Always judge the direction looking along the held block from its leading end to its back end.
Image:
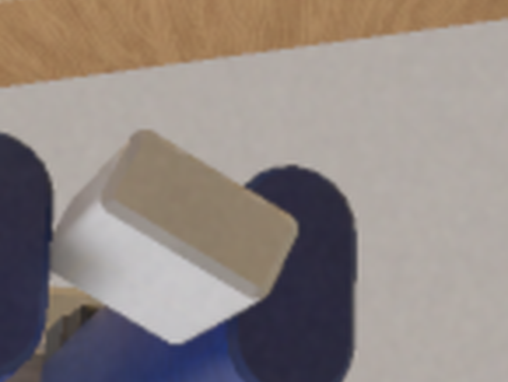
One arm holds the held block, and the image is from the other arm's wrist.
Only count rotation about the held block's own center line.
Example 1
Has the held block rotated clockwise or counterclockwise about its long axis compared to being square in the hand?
Clockwise
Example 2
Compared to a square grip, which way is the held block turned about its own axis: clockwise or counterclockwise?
Clockwise
